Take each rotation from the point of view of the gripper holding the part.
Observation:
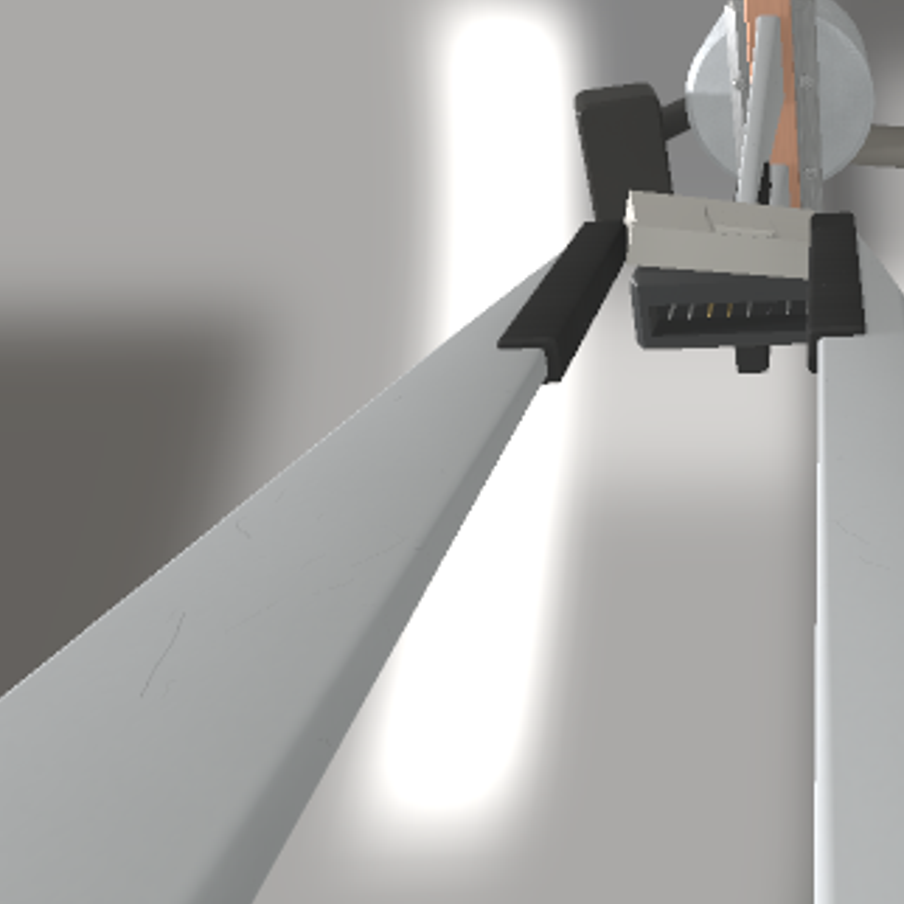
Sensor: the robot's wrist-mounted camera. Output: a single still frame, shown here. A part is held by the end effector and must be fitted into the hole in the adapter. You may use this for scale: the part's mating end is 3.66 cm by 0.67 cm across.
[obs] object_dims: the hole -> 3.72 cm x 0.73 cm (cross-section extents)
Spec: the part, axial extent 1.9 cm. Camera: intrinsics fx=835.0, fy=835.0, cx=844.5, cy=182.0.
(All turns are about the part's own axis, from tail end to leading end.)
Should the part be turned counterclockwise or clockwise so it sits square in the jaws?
counterclockwise
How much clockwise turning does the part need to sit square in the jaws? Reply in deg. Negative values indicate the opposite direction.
-15
